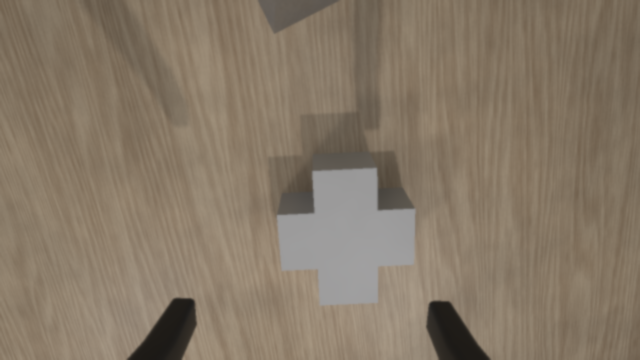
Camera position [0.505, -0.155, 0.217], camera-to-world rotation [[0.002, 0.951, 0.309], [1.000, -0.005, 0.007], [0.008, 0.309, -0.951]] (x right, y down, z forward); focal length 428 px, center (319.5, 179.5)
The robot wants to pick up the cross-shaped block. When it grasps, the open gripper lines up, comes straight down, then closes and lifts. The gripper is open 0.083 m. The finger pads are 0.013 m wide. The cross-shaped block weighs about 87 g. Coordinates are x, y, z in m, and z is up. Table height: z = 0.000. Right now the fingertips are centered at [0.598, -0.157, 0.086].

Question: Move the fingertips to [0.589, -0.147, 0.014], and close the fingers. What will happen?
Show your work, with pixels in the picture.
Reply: Open fingertips: [251, 211] and [413, 214]
Their height above the table: 0.014 m
Way in: clear.
The fingers overlap it by 0.017 m from their tips.
Width at the pads: 0.065 m
Once gripped, the pads press on it about 5° from head-on.
Weight: about 87 g
Center of mass: [344, 227], 0.008 m horizontally from the middle of where it's gripped
The pads can hold that.
Answer: It's held firmly, and lifts cleanly.

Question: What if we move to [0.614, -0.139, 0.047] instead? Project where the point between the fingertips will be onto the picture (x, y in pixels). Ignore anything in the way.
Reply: [352, 290]

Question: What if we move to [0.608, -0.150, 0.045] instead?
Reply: [328, 277]
